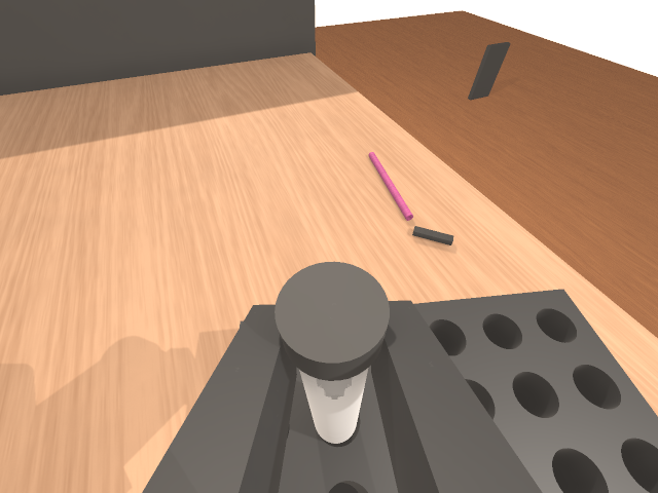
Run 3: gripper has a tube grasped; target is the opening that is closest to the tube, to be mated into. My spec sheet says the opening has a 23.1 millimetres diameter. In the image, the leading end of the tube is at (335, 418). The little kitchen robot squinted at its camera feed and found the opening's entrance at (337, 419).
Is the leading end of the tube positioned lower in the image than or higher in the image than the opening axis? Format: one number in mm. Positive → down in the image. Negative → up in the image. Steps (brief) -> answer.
Lower end at (335, 418), opening at (337, 419)
Gap along the axis ≈ 2.8 mm
Pushed straight in, it lands at (335, 419)
Its miss has a component of 0.2 px up in the image
Scale that way ≈ 2.25 px/mm
Offset = 0.2 / 2.25 = 0.1 mm
Answer: -0.1

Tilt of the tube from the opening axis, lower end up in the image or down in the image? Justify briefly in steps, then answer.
Lower end at (335, 418)
50 mm back along its center line: (334, 387)
If it were straight, that would be at (340, 393)
The difference has a component of 5.7 px up in the image
At about 2.9 px/mm, that's 5.7 / 2.9 = 2.0 mm
Its upper end leans asin(2.0 / 50) = 2° that way, so its lower end points down in the image
Answer: down

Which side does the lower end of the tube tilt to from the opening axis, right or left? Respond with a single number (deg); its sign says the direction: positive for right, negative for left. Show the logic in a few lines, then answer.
Lower end at (335, 418)
50 mm back along its center line: (334, 387)
If it were straight, that would be at (340, 393)
The difference has a component of 5.8 px left
At about 2.68 px/mm, that's 5.8 / 2.68 = 2.2 mm
Its upper end leans asin(2.2 / 50) = 3° that way, so its lower end points right
Answer: 3

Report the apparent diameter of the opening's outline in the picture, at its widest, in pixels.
52

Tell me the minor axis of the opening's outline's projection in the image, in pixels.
45

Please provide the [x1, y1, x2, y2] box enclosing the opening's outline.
[314, 395, 360, 447]

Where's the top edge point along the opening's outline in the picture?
(337, 395)

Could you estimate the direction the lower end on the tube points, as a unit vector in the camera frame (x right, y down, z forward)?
[0.03, 0.67, 0.74]

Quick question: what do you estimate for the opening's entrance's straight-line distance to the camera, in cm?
17.3 cm
